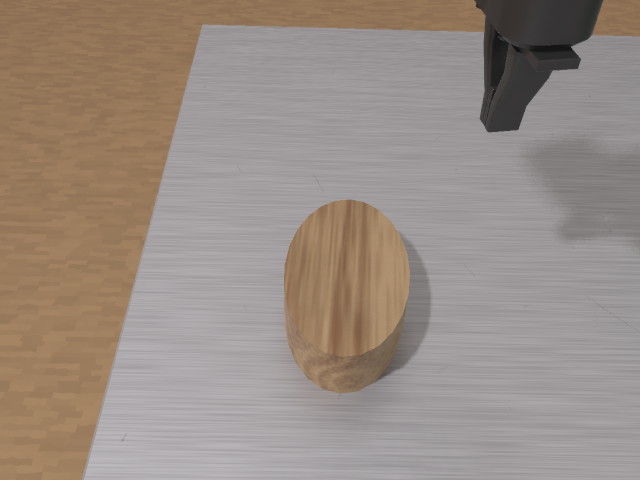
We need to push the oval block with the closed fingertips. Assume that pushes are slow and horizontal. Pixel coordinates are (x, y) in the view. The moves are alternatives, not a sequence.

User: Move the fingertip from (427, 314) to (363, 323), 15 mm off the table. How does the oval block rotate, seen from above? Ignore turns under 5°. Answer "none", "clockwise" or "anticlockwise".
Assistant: clockwise

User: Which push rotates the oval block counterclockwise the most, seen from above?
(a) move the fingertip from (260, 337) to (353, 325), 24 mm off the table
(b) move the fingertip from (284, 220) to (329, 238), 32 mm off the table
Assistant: (a)

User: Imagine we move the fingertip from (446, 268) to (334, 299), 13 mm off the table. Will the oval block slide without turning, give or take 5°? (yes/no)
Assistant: yes

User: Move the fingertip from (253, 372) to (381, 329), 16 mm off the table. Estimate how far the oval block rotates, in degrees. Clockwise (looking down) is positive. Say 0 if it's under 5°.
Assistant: -35

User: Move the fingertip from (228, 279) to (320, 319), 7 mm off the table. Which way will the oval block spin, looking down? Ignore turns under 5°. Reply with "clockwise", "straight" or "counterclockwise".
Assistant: counterclockwise

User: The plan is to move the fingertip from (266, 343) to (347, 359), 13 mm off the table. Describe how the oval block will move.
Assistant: It slides, and turns counterclockwise by about 30° (seen from above).

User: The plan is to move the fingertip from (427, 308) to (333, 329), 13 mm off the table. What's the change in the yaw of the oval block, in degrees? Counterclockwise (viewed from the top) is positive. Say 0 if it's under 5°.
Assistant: -35

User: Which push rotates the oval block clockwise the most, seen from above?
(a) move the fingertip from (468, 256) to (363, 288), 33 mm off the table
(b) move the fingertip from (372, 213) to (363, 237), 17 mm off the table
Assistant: (a)
